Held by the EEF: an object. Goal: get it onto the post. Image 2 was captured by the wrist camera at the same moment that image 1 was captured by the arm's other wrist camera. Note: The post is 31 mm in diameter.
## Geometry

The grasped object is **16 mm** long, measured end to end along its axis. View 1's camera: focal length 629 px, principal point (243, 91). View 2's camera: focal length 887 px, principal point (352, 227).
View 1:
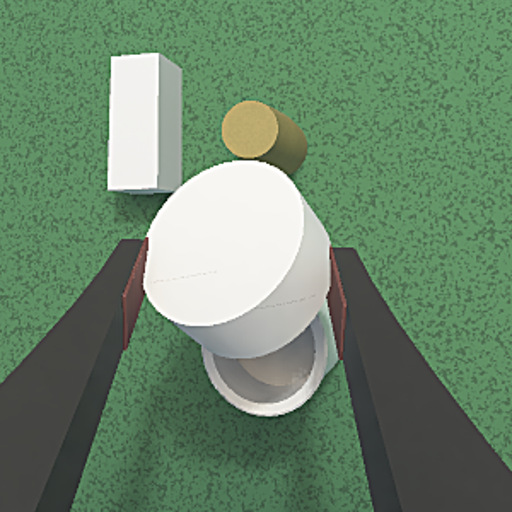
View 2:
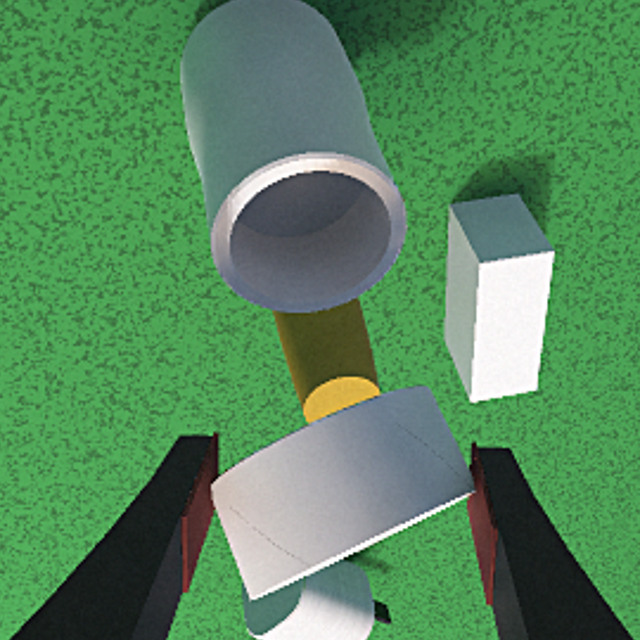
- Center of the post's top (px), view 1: (262, 346)
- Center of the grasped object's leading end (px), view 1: (254, 273)
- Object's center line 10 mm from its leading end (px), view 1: (232, 250)
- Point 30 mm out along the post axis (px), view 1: (229, 374)
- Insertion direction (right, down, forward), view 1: [0.24, 0.20, 0.95]
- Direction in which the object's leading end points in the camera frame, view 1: [0.43, 0.64, 0.64]
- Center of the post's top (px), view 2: (311, 240)
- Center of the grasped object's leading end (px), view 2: (321, 438)
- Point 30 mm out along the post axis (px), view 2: (351, 379)
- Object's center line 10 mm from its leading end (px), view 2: (349, 503)
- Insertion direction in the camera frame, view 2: [-0.21, -0.59, 0.78]
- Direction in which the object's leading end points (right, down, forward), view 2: [-0.41, -0.85, 0.33]
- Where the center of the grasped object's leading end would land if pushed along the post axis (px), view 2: (296, 330)
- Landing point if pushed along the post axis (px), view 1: (275, 266)
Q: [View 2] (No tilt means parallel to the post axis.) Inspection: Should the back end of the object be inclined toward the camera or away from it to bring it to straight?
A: The back end should be inclined 32° toward the camera.
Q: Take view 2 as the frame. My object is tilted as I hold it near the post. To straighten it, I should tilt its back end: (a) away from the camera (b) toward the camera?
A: b
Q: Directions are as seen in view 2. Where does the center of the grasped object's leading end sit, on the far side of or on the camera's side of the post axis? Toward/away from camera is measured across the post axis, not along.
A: Far side
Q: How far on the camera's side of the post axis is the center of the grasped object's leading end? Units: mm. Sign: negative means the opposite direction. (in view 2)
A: -17.8
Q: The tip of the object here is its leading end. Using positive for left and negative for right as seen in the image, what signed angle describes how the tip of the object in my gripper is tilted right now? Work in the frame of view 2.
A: 10°
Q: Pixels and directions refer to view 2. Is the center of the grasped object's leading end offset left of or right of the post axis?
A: Left
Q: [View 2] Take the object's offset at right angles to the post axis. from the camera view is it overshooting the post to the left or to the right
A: to the left
